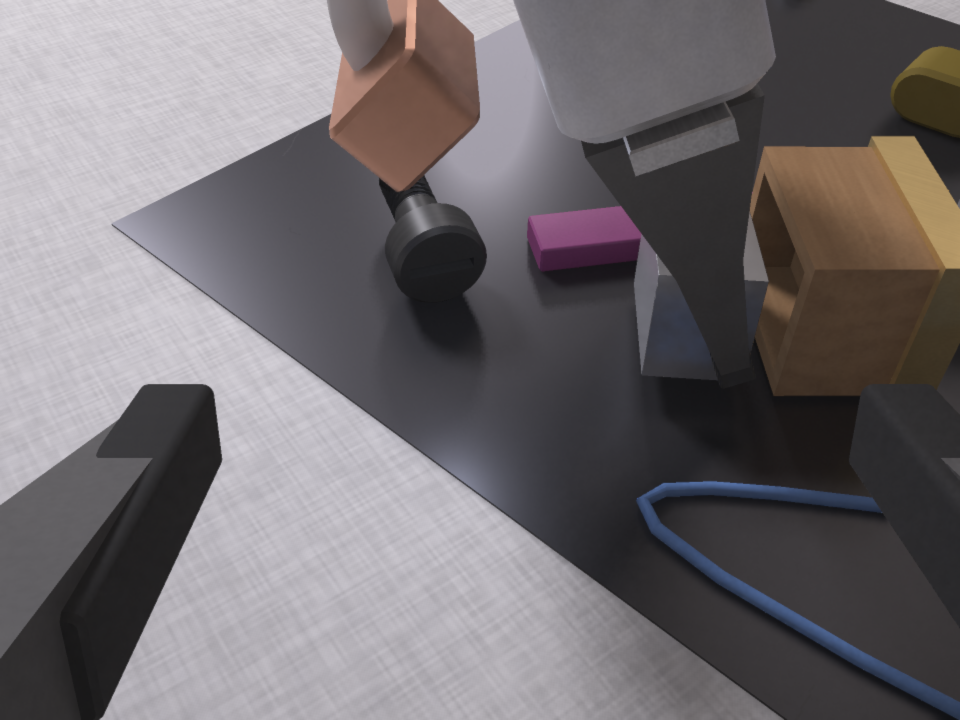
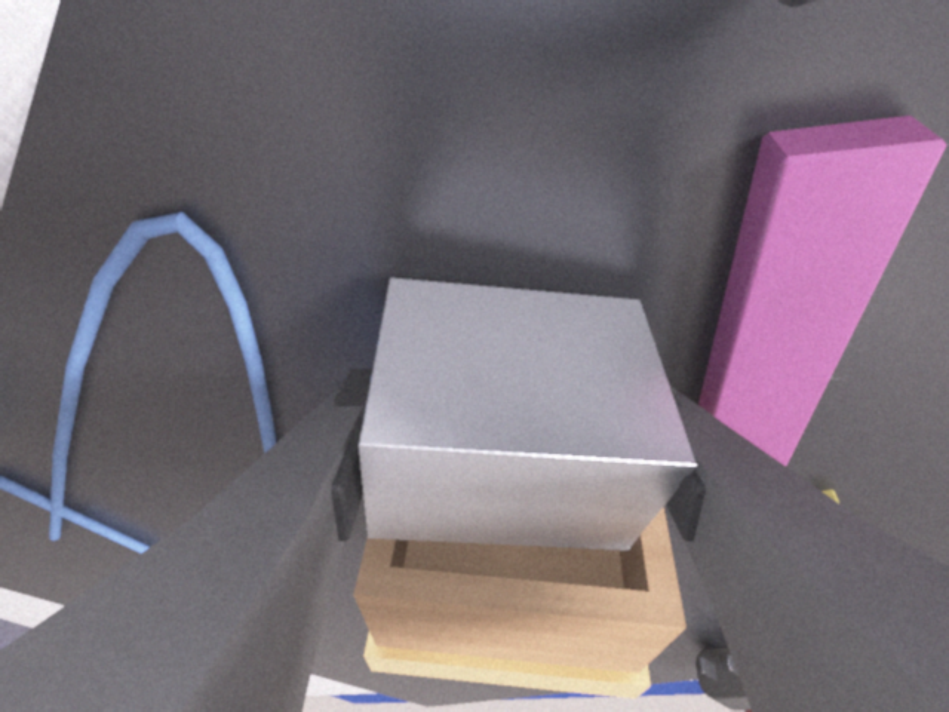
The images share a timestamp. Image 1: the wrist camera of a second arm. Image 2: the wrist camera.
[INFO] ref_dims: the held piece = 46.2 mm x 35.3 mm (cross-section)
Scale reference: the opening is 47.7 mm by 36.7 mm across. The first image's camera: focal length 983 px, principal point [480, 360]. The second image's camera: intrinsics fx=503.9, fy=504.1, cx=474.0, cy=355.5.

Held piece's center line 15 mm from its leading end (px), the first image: [693, 282]
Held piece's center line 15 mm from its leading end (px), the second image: [509, 413]
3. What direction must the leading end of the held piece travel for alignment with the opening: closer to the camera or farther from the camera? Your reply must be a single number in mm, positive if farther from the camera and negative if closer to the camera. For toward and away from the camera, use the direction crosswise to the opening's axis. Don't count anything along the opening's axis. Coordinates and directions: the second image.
-1.6
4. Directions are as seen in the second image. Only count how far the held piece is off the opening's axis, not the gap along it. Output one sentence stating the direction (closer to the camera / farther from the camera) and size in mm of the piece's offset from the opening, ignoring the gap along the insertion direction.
The piece is 1.6 mm farther from the camera.
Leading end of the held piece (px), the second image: [497, 458]
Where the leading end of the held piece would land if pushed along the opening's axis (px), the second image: [495, 479]
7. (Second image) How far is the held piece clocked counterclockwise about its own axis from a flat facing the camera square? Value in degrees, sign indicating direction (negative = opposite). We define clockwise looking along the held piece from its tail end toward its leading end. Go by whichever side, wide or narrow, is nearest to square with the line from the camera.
15
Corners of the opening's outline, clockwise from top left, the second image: [421, 410], [625, 427], [649, 591], [389, 567]
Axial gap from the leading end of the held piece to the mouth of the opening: 8.1 mm
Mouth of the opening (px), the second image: [520, 489]
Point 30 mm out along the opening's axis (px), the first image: [668, 269]
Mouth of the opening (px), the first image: [768, 269]
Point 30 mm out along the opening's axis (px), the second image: [535, 398]
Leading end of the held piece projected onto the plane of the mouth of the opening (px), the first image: [771, 285]
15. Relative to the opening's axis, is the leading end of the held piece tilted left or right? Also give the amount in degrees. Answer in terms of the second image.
5° left
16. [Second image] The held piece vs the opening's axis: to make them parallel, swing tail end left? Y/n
Yes
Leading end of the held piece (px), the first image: [744, 285]
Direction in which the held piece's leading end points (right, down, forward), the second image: [-0.11, 0.68, 0.72]
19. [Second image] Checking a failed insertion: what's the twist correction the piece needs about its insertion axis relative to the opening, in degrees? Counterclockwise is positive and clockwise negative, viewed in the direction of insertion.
-5°
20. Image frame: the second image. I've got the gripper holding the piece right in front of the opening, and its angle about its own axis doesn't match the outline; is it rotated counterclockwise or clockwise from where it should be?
It's rotated 5° counterclockwise from where it should be.
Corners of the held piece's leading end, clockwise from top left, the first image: [745, 194], [769, 281], [743, 382], [724, 289]
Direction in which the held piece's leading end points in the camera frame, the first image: [1.00, 0.07, -0.04]
